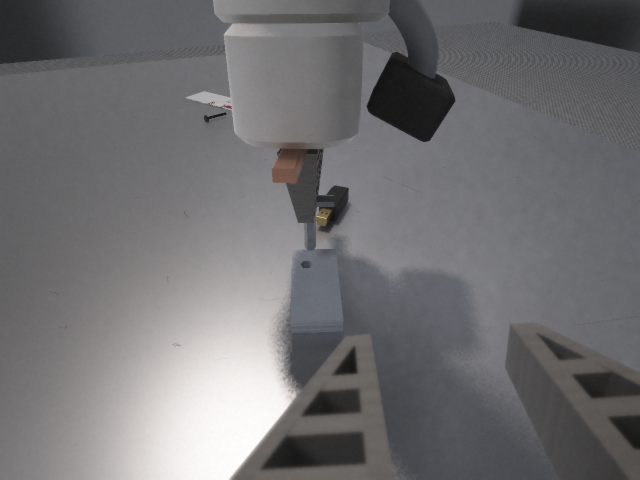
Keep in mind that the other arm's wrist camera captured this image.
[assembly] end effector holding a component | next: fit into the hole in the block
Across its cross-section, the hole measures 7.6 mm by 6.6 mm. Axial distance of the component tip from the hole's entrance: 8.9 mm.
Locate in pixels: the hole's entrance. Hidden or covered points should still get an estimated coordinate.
(306, 264)
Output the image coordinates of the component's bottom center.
(310, 247)
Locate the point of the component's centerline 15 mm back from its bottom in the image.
(310, 229)
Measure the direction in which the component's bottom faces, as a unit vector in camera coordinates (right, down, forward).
[-0.01, 0.69, 0.72]
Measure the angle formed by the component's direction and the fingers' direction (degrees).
16.6
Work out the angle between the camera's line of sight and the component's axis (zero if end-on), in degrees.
42.8
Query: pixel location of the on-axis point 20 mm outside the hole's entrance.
(305, 237)
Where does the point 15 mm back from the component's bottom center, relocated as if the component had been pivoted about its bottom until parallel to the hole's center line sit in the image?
(309, 226)
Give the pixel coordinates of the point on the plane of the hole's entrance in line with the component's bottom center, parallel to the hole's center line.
(310, 258)
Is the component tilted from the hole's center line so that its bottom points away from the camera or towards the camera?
Away
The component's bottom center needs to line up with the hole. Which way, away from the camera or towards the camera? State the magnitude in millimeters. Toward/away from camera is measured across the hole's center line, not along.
5.4 mm towards
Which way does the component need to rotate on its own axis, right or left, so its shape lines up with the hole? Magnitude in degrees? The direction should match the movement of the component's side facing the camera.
Can't tell exactly from this view: probably between 20.0 degrees left and 13.0 degrees right. I'd look again from closer, or from another side.
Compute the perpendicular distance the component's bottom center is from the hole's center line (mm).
5.9
